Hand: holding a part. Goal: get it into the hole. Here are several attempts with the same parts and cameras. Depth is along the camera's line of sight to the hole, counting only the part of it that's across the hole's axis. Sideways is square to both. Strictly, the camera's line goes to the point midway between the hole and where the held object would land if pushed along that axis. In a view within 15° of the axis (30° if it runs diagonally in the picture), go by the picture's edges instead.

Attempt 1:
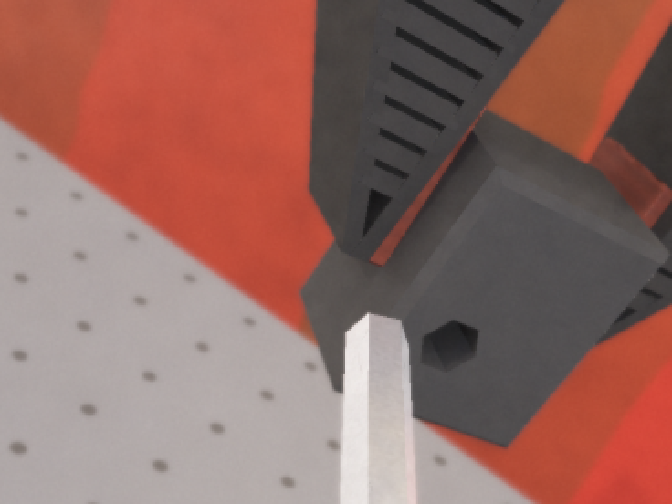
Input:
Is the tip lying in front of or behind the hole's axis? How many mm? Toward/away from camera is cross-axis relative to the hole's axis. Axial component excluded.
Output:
8.3 mm in front
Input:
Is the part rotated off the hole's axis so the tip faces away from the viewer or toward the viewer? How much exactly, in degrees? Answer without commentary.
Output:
9.9° away
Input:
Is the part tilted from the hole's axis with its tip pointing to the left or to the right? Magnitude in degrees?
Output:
11.7° right
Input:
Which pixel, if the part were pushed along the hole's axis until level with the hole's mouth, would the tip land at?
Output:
[372, 326]

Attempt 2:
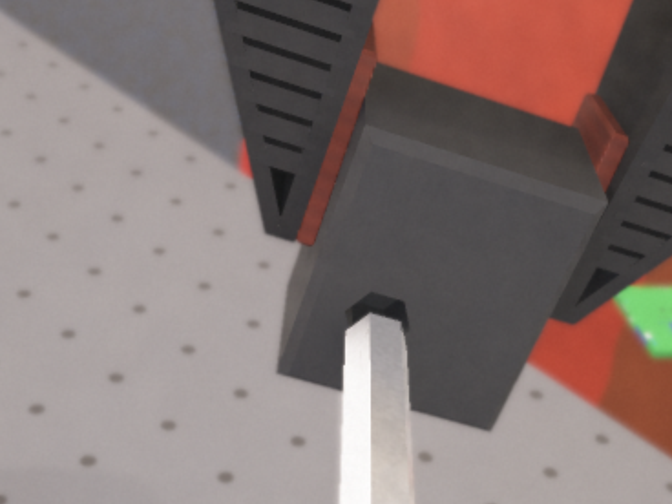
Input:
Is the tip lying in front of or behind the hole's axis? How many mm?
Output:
0.1 mm behind
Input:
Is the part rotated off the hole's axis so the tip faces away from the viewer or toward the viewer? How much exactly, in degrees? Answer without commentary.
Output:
0.0°
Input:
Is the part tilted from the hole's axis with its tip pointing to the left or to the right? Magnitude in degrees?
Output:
0.1° left
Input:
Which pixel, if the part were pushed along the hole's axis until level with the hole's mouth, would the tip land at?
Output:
[376, 321]

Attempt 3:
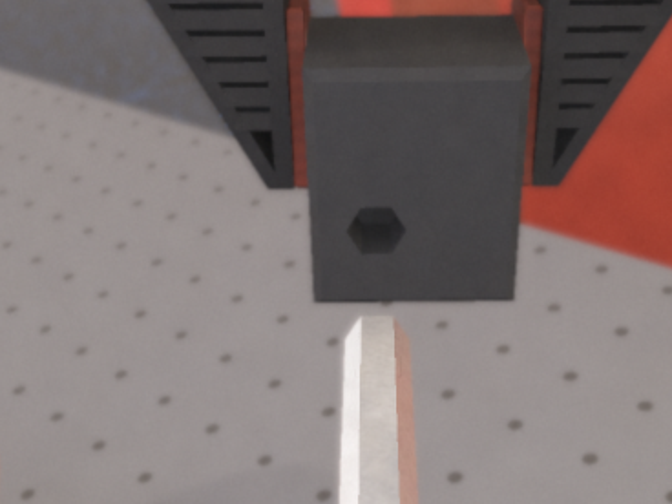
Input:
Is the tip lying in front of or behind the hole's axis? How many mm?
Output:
0.0 mm
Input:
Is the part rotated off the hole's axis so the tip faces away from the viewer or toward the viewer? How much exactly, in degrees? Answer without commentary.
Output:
0.0°
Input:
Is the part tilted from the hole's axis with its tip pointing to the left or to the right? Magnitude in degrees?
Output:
0.0°
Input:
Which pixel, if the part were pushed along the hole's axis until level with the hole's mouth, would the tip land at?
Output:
[376, 231]

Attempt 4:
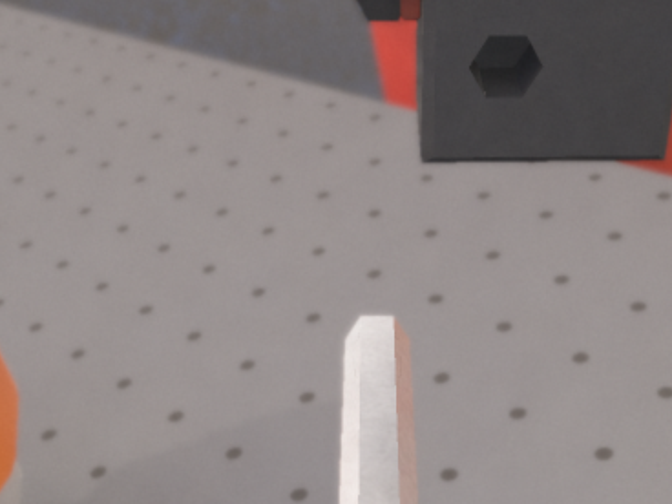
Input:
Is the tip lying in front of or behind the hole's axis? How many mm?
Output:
26.4 mm behind
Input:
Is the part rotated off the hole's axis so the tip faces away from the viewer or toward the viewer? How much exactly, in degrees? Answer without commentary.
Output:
1.6° away
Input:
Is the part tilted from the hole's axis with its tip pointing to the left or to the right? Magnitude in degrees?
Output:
0.2° left
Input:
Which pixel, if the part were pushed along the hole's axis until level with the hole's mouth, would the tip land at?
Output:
[376, 280]
